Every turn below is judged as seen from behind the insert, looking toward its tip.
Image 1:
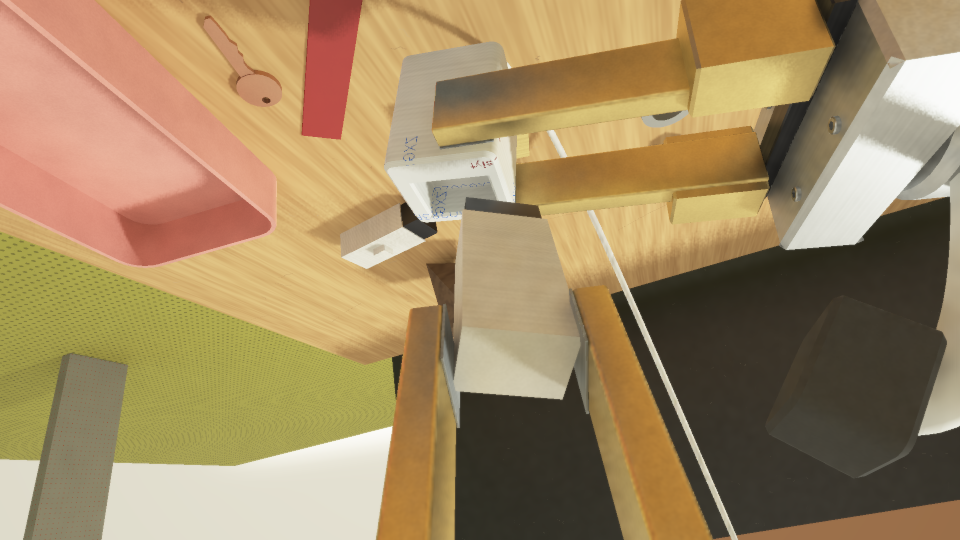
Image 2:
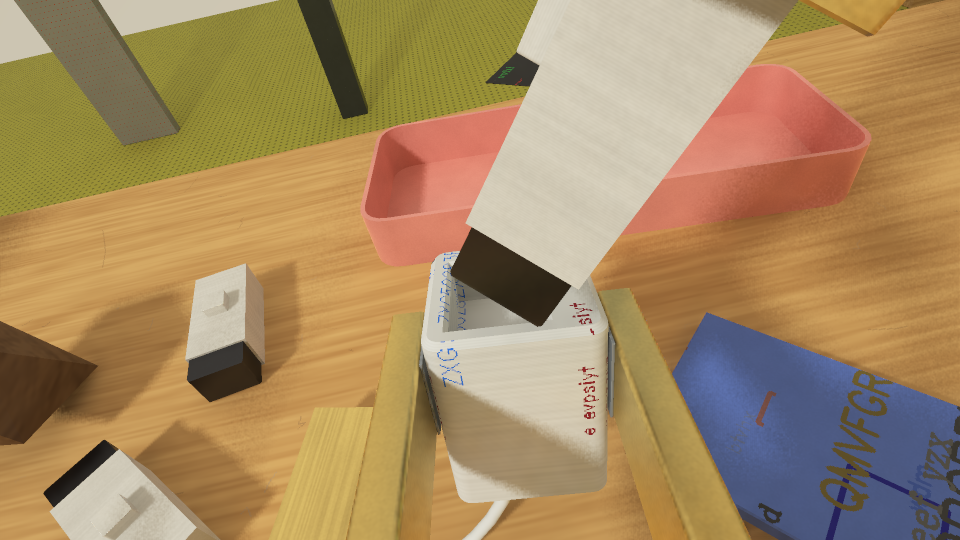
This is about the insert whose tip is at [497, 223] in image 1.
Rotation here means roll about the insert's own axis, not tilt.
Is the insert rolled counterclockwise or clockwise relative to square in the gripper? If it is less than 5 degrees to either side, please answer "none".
clockwise
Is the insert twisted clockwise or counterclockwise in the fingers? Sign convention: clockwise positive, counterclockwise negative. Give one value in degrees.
+16
